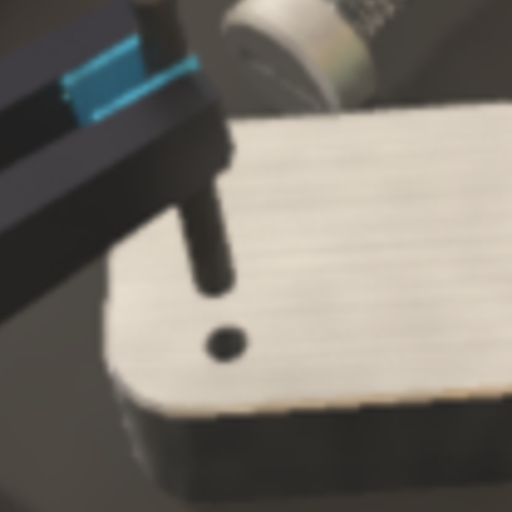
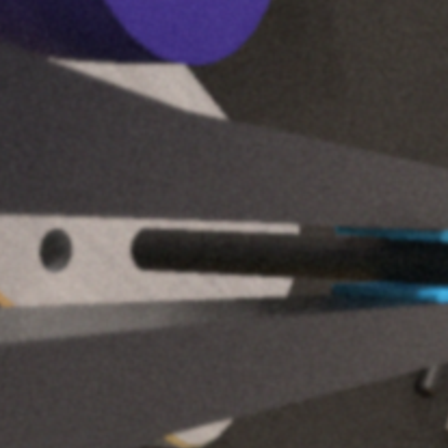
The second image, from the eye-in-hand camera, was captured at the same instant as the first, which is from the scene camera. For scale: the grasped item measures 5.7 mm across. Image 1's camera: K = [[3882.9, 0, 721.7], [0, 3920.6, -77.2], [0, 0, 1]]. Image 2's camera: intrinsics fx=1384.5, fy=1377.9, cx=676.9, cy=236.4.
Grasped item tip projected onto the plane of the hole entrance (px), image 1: [229, 334]
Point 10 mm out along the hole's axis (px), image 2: [119, 255]

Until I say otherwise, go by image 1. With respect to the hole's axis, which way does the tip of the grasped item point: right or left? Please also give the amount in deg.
Left, 1°
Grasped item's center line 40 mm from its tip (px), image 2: [423, 261]
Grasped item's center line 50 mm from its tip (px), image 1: [162, 43]

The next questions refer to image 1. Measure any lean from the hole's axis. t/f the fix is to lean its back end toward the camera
true

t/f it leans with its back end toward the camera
false
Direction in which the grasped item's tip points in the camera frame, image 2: [-0.96, -0.04, 0.28]
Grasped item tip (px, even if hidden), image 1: [215, 283]
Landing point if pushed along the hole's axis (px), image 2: [62, 243]

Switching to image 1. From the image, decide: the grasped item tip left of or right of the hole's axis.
Right

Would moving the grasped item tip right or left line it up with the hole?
Left
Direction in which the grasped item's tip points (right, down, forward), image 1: [0.03, 0.64, 0.76]
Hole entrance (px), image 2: [56, 250]
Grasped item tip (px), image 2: [141, 249]
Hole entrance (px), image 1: [226, 343]

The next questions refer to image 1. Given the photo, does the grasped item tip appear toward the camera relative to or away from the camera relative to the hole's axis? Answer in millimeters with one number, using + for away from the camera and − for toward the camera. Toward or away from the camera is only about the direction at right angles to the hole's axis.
+1.3

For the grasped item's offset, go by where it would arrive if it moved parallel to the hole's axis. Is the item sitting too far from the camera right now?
Yes
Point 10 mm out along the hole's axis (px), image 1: [215, 302]
